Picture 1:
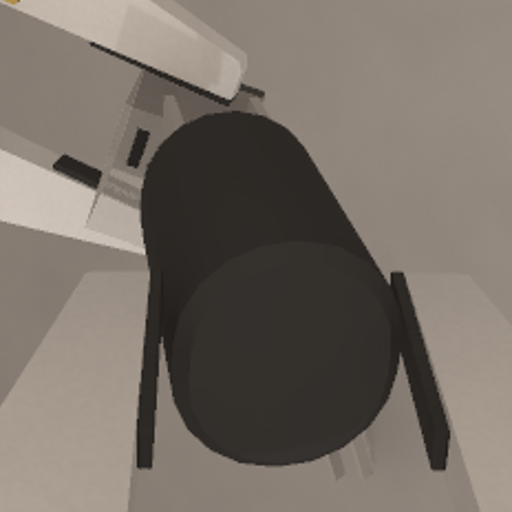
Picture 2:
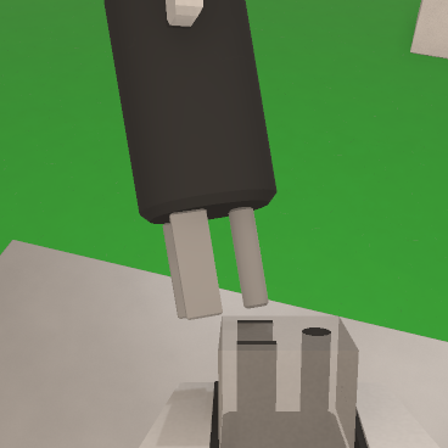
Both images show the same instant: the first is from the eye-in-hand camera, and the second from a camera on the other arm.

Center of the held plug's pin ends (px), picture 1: (207, 148)
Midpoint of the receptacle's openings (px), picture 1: (167, 189)
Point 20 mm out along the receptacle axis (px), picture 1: (144, 256)
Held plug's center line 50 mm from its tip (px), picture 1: (270, 313)
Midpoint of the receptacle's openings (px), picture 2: (284, 331)
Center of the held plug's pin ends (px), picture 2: (226, 312)
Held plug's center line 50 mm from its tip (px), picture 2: (182, 46)
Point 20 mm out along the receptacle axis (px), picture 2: (285, 221)
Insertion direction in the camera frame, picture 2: [0.00, 0.97, 0.23]
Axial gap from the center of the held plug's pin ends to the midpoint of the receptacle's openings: 3 mm
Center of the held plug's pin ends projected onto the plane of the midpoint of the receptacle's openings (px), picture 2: (226, 325)
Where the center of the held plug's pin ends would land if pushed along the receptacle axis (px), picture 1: (209, 140)
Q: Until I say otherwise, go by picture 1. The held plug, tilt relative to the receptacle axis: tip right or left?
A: Left
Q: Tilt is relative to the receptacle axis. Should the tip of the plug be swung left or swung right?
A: It should be swung right.
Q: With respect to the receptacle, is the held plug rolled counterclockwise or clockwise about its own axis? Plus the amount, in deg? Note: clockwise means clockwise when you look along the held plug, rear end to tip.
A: Counterclockwise, 14°
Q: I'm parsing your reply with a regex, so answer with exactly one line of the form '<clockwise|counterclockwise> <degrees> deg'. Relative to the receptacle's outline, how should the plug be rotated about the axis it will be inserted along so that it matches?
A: clockwise 14 deg
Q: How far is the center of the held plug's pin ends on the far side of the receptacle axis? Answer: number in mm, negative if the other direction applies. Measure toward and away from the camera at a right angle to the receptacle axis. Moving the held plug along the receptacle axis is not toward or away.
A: -10
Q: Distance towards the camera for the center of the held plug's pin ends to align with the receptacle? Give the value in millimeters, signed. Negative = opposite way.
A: -10
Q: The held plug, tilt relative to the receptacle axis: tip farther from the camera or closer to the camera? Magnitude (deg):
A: Farther, 9°
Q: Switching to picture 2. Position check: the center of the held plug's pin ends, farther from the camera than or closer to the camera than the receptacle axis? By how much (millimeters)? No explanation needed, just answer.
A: Farther, 3 mm
